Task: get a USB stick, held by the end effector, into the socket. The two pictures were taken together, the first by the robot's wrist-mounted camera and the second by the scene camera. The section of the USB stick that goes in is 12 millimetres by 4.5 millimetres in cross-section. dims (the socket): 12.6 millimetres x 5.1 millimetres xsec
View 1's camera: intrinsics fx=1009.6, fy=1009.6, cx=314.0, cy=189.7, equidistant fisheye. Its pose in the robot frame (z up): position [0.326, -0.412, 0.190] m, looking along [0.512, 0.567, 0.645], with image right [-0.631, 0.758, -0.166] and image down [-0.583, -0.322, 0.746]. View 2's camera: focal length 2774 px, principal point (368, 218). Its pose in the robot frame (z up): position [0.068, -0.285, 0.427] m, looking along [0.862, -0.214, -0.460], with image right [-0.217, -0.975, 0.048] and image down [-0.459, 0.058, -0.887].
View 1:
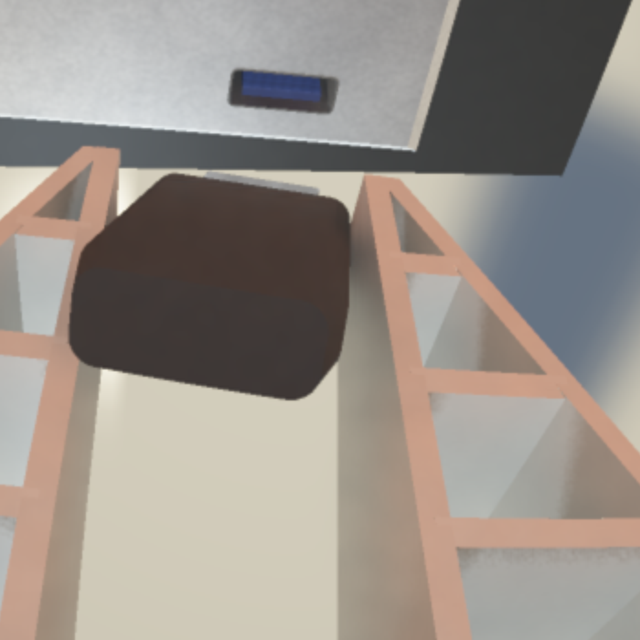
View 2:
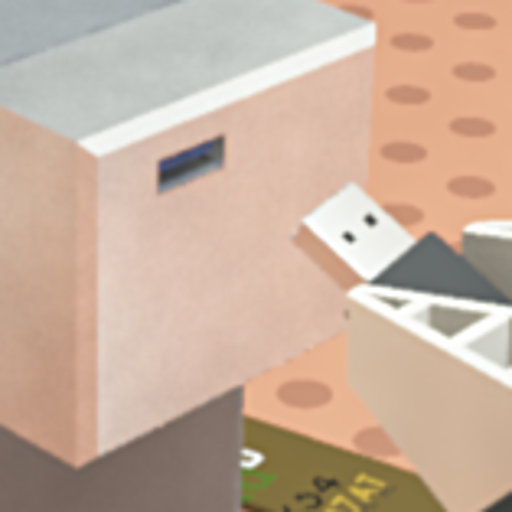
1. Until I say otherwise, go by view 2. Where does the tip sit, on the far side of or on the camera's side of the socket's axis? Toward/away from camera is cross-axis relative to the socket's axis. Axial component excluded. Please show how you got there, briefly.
View 2: tip at (320, 210), socket at (191, 163)
View 1: tip at (260, 199), socket at (283, 91)
Let g be the gap along the axis, d the offset away from view 2's camera, and s the offset downward in view 2
s ≈ -1.6 mm
In view 2 it looks 17.8 mm out along the axis: 0.78 g + 0.63 d = 17.8
In view 1 it looks 11.1 mm out along the axis: 0.59 g - 0.59 d - 0.55 s = 11.1
Solving: g = 20.4 mm, d = 3.0 mm
Final answer: Far side
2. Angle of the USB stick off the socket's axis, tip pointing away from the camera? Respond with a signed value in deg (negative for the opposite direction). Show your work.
If it were straight, the USB stick would be seen about 54° from end-on
It's seen about 81° from end-on
Its tail end leans 81 - 54 = 27° away from the camera, so its tip points towards the camera
Final answer: -27
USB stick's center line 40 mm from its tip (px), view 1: (206, 312)
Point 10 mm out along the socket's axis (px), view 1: (287, 143)
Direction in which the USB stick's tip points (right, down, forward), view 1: [0.04, -0.18, 0.98]
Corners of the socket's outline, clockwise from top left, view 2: (158, 161), (224, 133), (224, 166), (157, 195)
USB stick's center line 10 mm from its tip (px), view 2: (376, 261)
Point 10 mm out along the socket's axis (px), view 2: (244, 188)
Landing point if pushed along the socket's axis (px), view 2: (209, 159)
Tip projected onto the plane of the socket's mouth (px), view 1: (255, 86)
